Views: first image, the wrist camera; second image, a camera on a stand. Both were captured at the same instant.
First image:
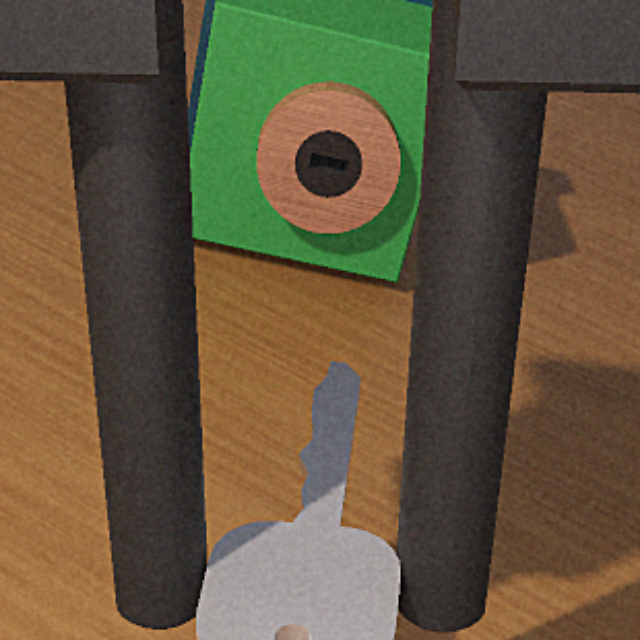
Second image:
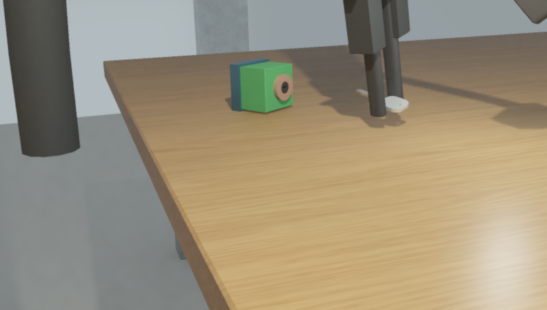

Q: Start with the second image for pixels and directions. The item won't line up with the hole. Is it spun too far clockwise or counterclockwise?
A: It's spun 12° too far counterclockwise.
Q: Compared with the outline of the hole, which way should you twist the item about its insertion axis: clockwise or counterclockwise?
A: Twist it clockwise.
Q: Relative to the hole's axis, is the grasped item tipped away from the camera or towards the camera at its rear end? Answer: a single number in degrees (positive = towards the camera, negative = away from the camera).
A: 2
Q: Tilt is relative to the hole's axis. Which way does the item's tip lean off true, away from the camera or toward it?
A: Away
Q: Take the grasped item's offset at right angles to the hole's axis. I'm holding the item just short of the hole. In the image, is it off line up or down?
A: up
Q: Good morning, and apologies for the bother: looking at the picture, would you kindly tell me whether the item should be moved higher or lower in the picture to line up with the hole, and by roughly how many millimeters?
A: Lower, by 4.6 mm
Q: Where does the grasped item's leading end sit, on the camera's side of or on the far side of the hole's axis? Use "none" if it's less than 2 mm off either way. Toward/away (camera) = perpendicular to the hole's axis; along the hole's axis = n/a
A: none
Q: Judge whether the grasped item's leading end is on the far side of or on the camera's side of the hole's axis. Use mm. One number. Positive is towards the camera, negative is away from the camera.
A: 1.2
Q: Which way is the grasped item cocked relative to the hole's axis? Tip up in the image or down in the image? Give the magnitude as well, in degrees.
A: up, 11 degrees
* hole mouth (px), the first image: (328, 164)
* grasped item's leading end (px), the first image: (338, 368)
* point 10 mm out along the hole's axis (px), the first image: (328, 185)
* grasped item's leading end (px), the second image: (356, 90)
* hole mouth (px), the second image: (284, 87)
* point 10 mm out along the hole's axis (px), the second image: (292, 88)
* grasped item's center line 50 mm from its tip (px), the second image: (402, 107)
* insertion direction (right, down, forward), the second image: [-0.77, -0.16, 0.61]
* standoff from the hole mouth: 85.3 mm
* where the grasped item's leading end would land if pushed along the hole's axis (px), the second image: (284, 82)
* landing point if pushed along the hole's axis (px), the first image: (333, 138)
